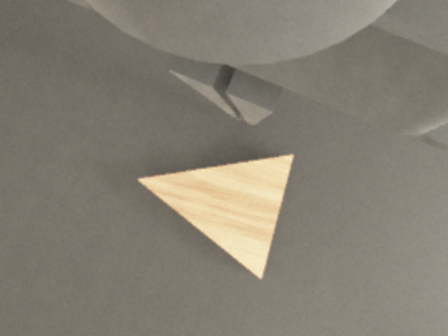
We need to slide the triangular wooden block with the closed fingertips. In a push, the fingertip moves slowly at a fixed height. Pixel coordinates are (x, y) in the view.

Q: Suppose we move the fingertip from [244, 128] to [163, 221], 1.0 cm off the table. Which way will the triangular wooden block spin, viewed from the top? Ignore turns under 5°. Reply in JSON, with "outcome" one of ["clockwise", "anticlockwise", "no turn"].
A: {"outcome": "anticlockwise"}
